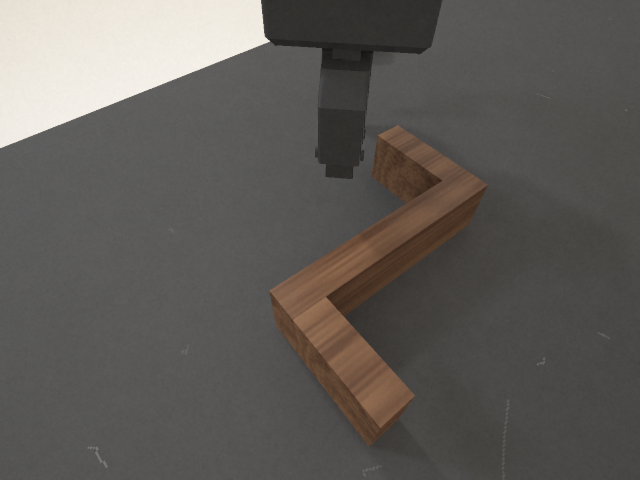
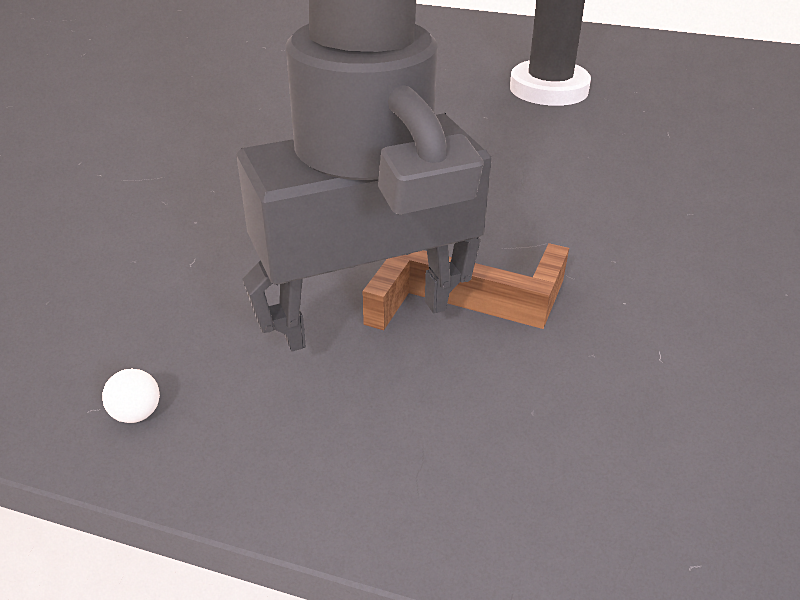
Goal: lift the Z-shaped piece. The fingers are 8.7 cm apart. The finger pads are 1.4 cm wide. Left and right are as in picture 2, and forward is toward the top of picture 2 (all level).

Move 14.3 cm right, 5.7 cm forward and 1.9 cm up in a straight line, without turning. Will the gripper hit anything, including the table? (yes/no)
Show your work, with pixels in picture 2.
Path of the gripper's tip: (367, 323) to (576, 251)
Height above the table: 2.7 cm to 4.6 cm
Nothing is in the way.
Answer: no
